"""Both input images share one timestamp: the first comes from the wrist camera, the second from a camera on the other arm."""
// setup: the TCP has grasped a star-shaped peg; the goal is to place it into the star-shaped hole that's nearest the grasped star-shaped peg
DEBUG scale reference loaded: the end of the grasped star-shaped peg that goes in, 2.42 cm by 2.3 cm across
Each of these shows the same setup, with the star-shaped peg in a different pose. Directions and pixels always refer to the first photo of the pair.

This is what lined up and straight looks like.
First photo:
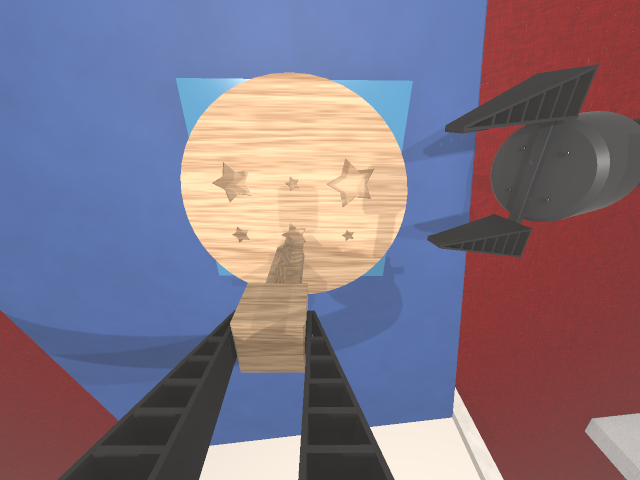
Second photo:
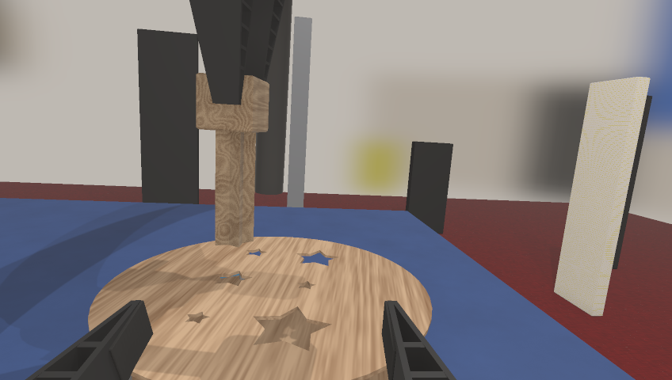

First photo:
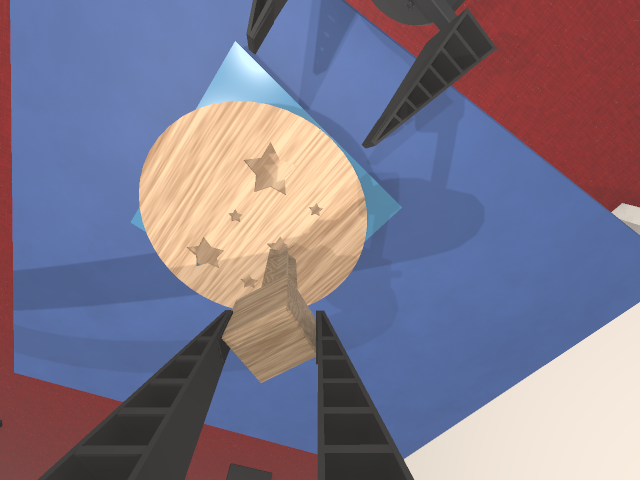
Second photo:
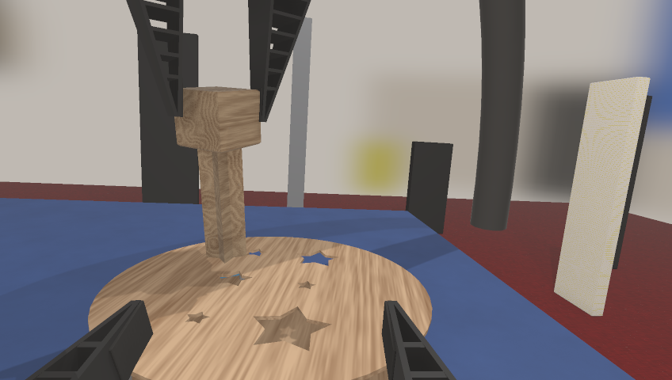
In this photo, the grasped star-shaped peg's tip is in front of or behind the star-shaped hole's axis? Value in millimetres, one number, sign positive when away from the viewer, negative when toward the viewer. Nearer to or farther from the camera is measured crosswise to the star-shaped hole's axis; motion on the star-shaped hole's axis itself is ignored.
-1.7
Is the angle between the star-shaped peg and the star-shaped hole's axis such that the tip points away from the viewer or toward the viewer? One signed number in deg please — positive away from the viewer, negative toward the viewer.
8
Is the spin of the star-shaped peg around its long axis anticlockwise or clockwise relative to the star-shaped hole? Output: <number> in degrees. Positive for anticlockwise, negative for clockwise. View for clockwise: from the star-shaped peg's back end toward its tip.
-22
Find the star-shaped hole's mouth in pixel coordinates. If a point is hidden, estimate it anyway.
(280, 248)
